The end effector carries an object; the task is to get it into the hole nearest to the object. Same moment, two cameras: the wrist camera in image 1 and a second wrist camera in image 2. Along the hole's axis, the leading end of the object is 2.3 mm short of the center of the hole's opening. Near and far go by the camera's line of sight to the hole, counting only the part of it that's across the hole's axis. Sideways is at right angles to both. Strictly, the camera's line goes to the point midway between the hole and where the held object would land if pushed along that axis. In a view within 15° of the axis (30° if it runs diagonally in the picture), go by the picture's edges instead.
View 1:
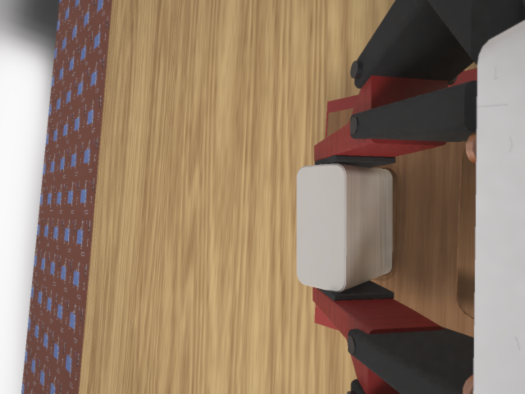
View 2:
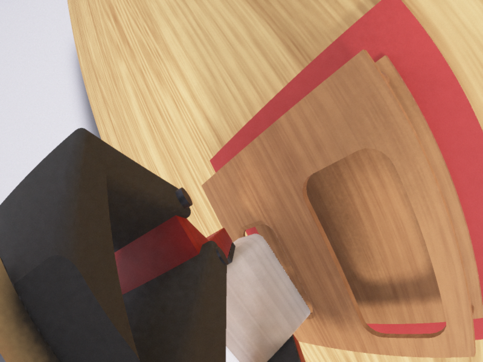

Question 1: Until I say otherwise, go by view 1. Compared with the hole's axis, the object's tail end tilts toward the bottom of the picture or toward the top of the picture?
down

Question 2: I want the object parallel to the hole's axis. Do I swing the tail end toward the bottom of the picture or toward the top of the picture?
up

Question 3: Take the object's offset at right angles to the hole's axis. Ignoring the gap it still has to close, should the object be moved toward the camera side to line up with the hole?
No

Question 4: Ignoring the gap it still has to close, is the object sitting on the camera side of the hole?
Yes

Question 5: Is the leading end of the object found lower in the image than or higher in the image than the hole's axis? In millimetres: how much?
0 mm

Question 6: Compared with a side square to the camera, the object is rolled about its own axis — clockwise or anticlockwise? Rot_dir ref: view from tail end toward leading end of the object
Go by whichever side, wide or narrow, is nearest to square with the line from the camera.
clockwise
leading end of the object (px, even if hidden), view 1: (368, 220)
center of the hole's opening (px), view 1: (368, 220)
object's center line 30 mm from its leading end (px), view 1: (330, 225)
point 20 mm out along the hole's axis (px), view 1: (344, 218)
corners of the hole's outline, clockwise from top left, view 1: (347, 169), (397, 166), (391, 278), (341, 269)
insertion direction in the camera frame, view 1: [0.70, 0.09, 0.71]
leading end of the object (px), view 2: (274, 277)
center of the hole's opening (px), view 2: (275, 274)
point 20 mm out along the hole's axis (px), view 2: (241, 299)
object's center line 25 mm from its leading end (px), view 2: (232, 315)
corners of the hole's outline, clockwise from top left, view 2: (238, 232), (267, 223), (315, 316), (281, 312)
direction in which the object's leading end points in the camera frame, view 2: [0.69, -0.42, 0.59]
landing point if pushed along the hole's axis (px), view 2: (277, 274)
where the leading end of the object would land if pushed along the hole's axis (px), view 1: (371, 220)

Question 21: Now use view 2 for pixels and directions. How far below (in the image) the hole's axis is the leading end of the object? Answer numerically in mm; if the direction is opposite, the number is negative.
1
